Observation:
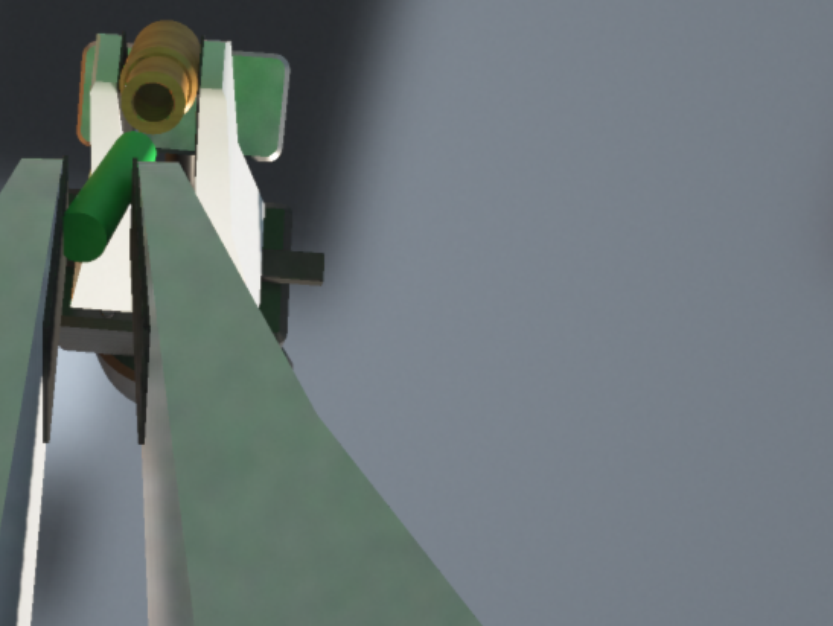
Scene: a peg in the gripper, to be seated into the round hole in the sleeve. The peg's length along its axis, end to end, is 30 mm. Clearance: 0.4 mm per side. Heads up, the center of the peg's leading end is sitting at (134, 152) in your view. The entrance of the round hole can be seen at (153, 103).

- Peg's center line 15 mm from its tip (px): (110, 190)
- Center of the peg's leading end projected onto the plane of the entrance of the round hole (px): (153, 89)
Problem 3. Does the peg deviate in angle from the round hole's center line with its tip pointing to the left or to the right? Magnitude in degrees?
Right, 6°
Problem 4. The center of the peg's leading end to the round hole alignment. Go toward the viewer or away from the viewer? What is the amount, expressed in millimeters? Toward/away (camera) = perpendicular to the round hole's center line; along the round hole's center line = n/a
Away, 2 mm
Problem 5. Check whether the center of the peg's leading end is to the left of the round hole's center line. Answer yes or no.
Yes
